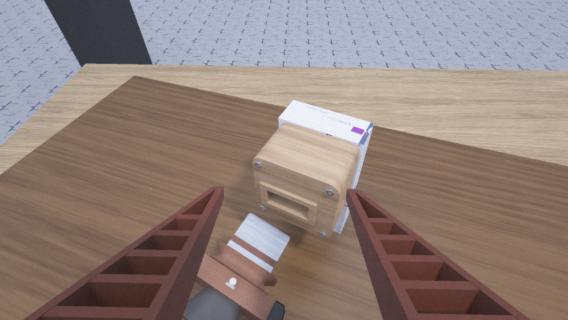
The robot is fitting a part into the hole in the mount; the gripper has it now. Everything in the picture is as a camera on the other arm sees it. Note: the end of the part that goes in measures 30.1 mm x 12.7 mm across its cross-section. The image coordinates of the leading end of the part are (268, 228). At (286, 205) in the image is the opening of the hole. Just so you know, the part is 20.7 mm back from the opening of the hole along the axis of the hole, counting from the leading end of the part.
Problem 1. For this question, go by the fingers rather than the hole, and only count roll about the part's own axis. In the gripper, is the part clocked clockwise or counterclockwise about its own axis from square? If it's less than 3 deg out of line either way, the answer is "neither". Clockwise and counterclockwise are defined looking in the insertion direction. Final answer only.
clockwise
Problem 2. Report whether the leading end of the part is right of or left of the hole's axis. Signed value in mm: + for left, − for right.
2
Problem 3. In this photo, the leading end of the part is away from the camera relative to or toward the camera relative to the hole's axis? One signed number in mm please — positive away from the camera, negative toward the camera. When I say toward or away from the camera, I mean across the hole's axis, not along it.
2
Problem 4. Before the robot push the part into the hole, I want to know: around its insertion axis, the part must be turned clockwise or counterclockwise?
Counterclockwise
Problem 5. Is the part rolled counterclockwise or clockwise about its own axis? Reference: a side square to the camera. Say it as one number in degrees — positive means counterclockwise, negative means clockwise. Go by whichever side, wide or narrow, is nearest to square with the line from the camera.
5
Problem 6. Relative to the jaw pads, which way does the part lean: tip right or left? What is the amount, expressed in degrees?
right, 2 deg
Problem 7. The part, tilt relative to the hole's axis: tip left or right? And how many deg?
right, 1 deg
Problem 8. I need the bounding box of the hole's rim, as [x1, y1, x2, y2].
[266, 190, 308, 219]
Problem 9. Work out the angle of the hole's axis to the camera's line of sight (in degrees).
59 deg
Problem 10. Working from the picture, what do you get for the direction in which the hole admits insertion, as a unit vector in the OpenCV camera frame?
[0.46, -0.65, 0.61]
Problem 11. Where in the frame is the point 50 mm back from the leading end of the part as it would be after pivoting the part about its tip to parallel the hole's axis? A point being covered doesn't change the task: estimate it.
(223, 301)
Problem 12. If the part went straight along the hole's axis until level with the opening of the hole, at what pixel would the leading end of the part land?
(283, 204)
